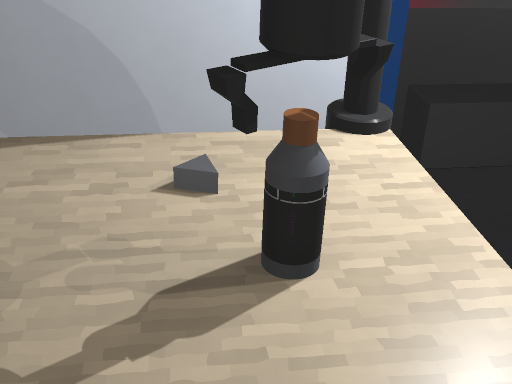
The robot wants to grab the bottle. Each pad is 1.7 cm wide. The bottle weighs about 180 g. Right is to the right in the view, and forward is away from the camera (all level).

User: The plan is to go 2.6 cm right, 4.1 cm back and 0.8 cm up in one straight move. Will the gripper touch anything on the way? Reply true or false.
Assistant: false
